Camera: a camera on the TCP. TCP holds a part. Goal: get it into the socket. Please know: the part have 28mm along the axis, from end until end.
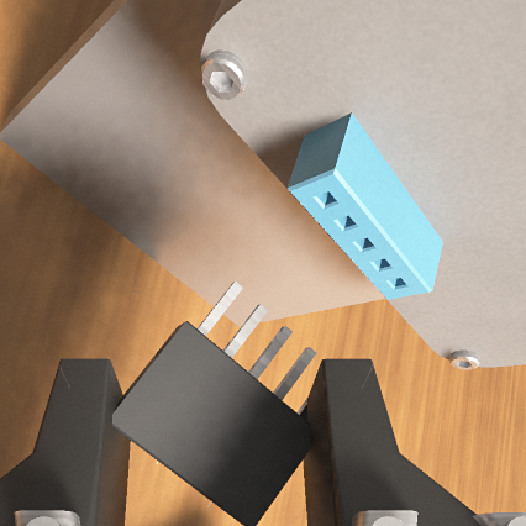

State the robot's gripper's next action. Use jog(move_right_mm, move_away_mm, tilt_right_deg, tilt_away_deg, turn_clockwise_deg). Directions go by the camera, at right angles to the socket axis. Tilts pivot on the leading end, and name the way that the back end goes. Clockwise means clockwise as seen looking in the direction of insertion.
jog(7.6, -6.6, 20, -5, 22)
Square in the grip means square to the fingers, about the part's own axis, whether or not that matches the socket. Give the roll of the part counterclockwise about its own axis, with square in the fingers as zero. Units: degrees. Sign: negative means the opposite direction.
-19
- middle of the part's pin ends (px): [287, 329]
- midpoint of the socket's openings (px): [364, 245]
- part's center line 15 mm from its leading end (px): [229, 406]
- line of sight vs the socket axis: 53 degrees
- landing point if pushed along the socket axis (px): [308, 259]
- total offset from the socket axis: 1.0 cm
